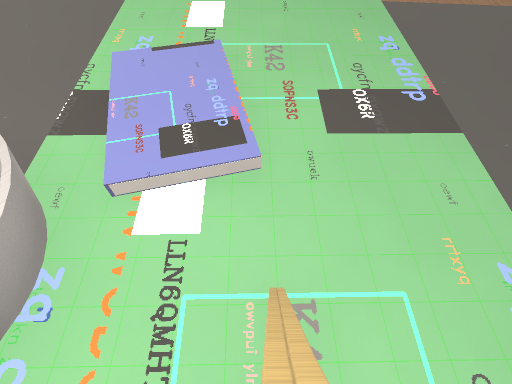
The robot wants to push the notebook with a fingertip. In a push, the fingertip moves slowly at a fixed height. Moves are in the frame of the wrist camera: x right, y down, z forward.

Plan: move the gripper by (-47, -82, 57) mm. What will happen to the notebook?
It slides along with almost no turn.

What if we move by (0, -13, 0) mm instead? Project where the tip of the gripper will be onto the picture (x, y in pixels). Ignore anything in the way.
(276, 261)
